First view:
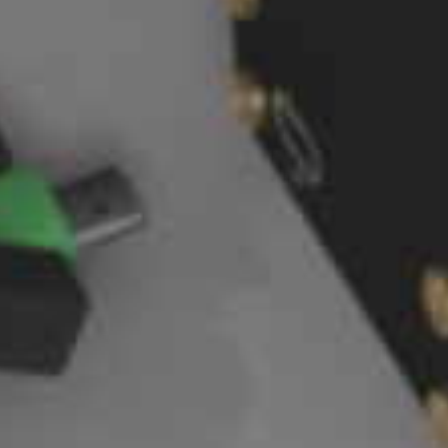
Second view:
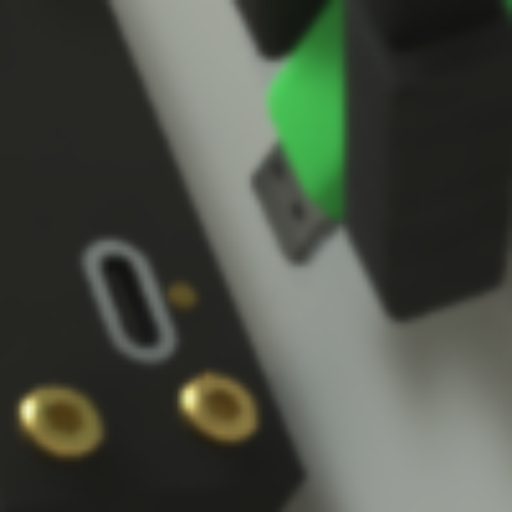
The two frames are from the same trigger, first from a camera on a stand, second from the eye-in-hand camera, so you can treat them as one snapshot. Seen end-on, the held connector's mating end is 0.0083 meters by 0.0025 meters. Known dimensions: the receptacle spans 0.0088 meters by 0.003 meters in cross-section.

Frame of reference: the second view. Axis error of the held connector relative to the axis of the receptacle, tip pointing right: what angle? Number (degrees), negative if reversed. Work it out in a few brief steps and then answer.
Tip at [278, 221]
10 mm back along its center line: [351, 127]
If it were straight, that would be at [338, 126]
The difference has a component of 11.7 px right
At about 15.17 px/mm, that's 11.7 / 15.17 = 0.8 mm
Its tail end leans asin(0.8 / 10) = 5° that way, so its tip points left
Answer: -5

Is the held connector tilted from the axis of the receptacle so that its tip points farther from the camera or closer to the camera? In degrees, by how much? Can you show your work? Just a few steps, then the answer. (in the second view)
If it were straight, the held connector would be seen about 48° from end-on
It's seen about 52° from end-on
Its tail end leans 52 - 48 = 4° farther from the camera, so its tip points closer to the camera
Answer: closer, 4°
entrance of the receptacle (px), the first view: [297, 137]
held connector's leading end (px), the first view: [133, 195]
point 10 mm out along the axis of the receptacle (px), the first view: [188, 167]
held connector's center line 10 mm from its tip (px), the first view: [25, 234]
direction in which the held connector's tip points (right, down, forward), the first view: [0.93, -0.33, 0.16]
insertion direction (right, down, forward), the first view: [0.94, -0.25, 0.22]
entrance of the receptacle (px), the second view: [129, 300]
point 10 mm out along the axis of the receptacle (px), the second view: [179, 214]
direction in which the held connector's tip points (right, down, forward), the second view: [-0.50, 0.63, 0.59]
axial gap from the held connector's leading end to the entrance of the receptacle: 14.0 mm
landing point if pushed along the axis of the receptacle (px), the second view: [203, 341]
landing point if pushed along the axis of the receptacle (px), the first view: [283, 153]

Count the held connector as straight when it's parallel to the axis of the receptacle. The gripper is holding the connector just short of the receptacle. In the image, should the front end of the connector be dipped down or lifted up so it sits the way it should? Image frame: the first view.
down

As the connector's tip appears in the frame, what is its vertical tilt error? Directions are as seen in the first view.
Tip tilted up
